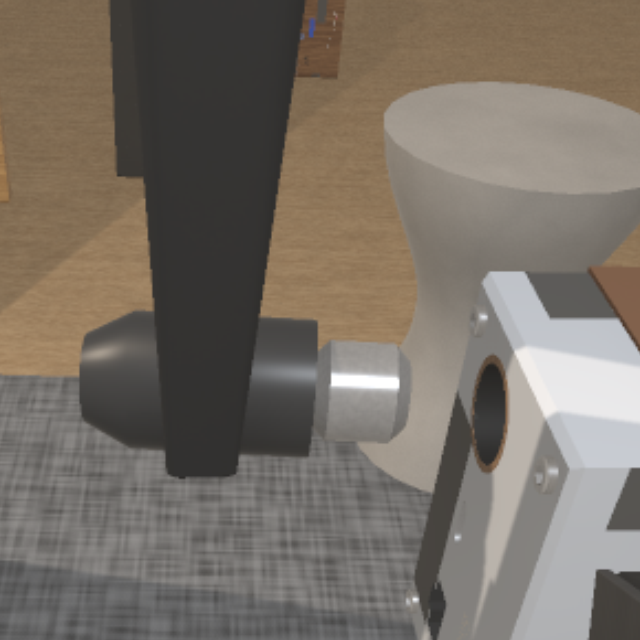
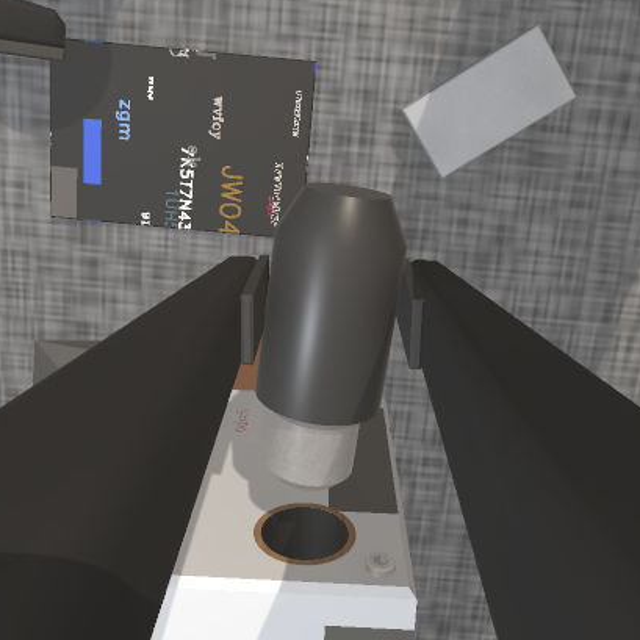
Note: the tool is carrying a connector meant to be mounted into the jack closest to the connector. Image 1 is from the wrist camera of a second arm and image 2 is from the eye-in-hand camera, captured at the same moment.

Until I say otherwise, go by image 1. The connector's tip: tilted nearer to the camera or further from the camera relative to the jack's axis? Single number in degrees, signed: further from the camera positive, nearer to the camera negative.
-5
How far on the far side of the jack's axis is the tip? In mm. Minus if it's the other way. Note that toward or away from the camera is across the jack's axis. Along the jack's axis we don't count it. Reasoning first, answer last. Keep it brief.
Image 1: tip at (405, 394), jack at (489, 414)
Image 2: tip at (306, 473), jack at (304, 532)
Let g be the gap along the axis, d the offset away from image 1's camera, and s the offset downward in image 1
s ≈ -2.9 mm
In image 1 it looks 12.2 mm out along the axis: 0.95 g + 0.31 d = 12.2
In image 2 it looks -0.1 mm across the axis (right is positive): 0.84 d - 0.55 s = -0.1
Solving: g = 13.5 mm, d = -2.0 mm
Answer: -2.0
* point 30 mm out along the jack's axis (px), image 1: (293, 413)
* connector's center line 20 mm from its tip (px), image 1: (271, 387)
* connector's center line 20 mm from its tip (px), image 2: (323, 361)
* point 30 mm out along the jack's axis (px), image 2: (311, 372)
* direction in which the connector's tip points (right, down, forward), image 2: [-0.14, 0.96, 0.24]
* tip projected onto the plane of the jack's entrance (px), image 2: (303, 544)
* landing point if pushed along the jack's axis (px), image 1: (494, 395)
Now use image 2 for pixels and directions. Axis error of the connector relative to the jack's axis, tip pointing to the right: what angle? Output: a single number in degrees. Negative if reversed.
-6
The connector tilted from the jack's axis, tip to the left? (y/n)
yes
